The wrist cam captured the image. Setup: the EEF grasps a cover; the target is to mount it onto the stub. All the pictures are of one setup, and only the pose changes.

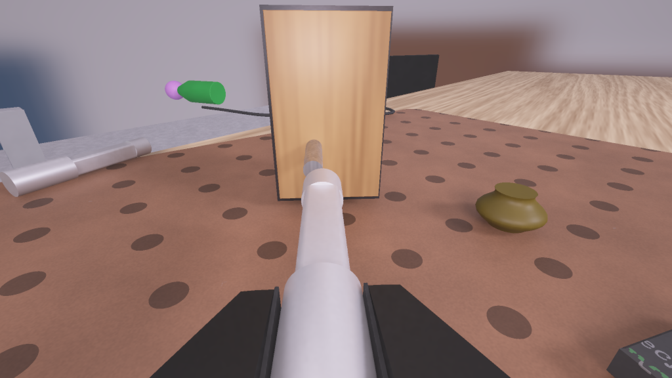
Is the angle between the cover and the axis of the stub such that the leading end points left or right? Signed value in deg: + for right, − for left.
0.6
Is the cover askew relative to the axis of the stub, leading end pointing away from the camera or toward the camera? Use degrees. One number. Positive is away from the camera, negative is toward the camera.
0.6

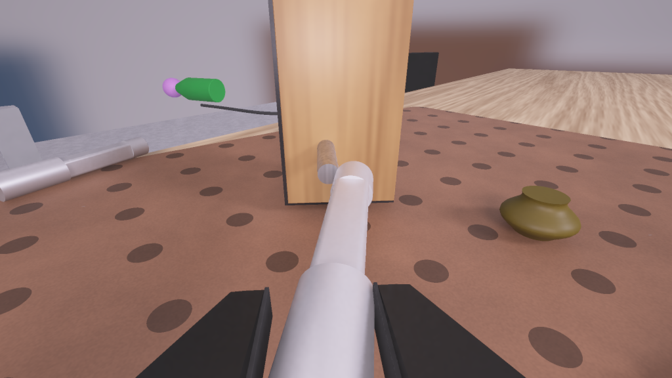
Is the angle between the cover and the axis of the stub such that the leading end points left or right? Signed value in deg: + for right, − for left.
10.9
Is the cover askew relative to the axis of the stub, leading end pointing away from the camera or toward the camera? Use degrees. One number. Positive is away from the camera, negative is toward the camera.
-0.1

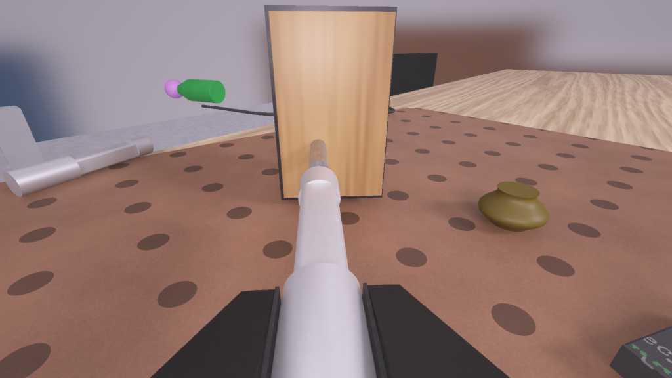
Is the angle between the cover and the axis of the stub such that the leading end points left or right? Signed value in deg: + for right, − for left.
0.0
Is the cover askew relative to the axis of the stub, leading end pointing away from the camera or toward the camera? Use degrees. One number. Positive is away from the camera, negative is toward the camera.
0.0

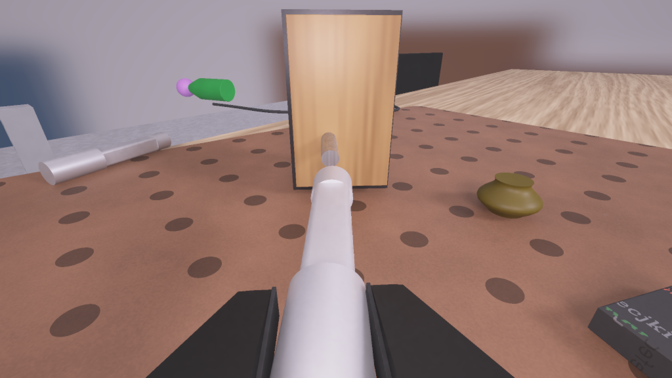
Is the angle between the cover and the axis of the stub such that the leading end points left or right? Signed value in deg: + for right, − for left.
3.3

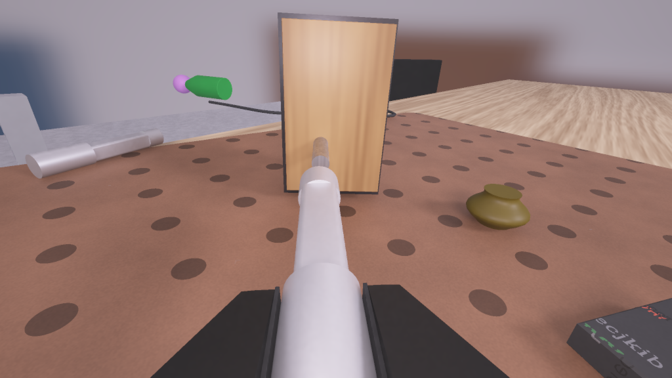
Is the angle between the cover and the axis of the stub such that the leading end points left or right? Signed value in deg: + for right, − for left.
-1.0
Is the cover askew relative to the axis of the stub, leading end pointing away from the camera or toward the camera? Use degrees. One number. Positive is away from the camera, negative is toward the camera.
-0.2
